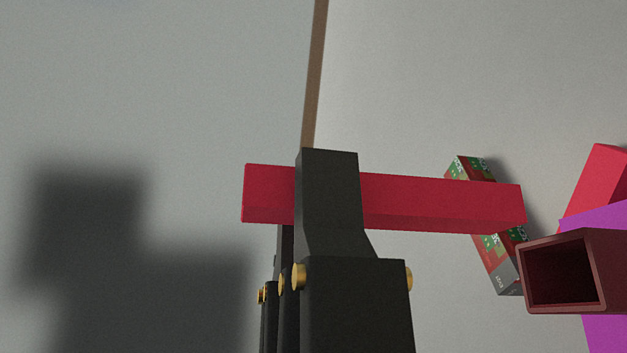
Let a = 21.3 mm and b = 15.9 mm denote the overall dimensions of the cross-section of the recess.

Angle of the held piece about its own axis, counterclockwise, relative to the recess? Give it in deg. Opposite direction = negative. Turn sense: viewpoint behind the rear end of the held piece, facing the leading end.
0.0
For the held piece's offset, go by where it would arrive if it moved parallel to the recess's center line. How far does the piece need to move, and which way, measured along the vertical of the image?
16.7 mm toward the bottom
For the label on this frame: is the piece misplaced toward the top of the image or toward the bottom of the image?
Top
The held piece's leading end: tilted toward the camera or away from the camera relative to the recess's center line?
Toward
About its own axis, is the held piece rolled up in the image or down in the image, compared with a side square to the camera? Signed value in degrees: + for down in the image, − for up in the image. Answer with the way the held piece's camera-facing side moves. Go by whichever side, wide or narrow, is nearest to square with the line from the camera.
-17.9
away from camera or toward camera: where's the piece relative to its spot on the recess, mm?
away from camera, 4.6 mm
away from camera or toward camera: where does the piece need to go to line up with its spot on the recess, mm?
toward camera, 4.6 mm
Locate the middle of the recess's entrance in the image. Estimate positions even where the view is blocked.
[554, 273]
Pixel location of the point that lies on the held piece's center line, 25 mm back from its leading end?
[425, 206]
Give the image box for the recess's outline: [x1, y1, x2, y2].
[520, 237, 596, 305]
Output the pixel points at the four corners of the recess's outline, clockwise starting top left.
[520, 251], [580, 237], [596, 301], [531, 305]
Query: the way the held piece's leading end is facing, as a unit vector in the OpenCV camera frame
[0.98, 0.07, 0.18]
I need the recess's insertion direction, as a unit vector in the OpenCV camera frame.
[0.97, 0.09, 0.22]
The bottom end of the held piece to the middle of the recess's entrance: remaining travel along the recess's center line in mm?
11.7 mm
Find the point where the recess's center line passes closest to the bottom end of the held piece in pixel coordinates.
[518, 272]
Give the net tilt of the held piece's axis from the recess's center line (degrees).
2.7
